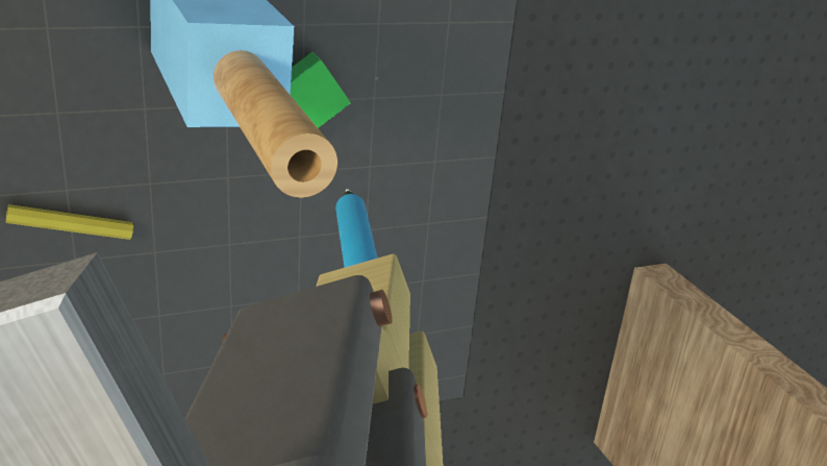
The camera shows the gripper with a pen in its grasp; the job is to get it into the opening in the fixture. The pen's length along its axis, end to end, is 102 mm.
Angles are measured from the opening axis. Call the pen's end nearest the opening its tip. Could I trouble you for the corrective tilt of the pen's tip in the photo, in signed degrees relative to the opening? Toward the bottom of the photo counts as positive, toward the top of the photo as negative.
-7°
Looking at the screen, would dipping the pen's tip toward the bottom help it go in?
No
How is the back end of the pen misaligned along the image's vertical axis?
Tilted up
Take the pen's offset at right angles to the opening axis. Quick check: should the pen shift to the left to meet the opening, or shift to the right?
It should shift to the left.
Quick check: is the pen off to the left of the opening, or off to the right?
It's off to the right.
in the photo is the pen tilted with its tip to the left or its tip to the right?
right
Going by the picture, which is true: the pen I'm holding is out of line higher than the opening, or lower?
lower
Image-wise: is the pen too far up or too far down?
Too far down
